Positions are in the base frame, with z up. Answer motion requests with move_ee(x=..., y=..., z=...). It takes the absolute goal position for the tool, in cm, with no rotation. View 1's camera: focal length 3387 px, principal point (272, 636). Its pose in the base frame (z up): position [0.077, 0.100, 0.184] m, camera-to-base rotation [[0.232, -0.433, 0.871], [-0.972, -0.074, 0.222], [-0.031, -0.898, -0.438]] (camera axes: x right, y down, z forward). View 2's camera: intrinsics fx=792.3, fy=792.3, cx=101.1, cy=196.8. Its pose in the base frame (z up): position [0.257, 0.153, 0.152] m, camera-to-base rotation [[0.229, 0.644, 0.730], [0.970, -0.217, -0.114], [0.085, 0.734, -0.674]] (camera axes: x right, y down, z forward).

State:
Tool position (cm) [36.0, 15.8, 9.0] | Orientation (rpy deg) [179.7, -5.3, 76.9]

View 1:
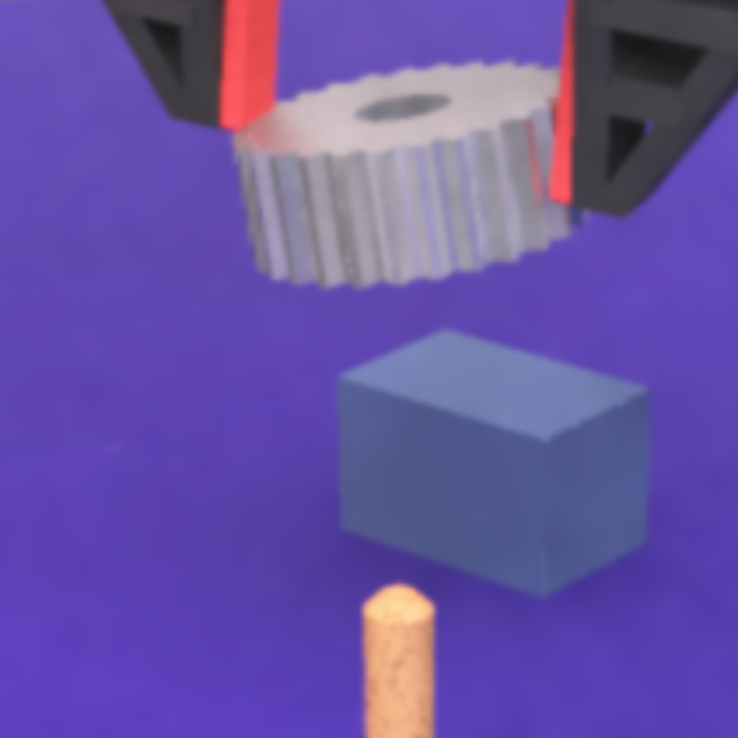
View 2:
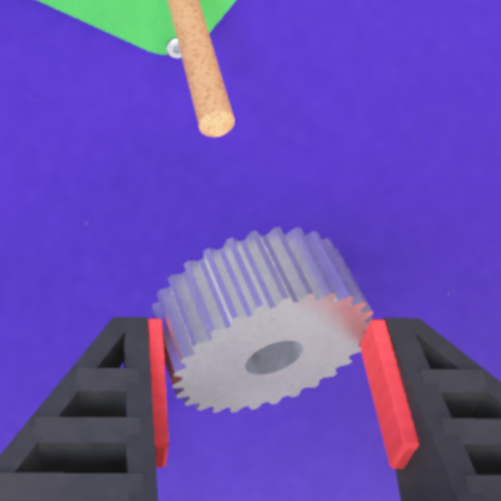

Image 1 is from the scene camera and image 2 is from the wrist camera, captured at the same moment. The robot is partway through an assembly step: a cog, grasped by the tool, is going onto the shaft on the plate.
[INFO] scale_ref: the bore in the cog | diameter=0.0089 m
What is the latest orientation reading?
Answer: [179.7, -5.3, 76.9]
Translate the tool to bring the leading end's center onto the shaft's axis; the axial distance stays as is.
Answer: move_ee(x=35.9, y=16.1, z=9.0)
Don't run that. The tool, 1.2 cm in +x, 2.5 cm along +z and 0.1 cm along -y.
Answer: move_ee(x=37.2, y=15.7, z=11.5)
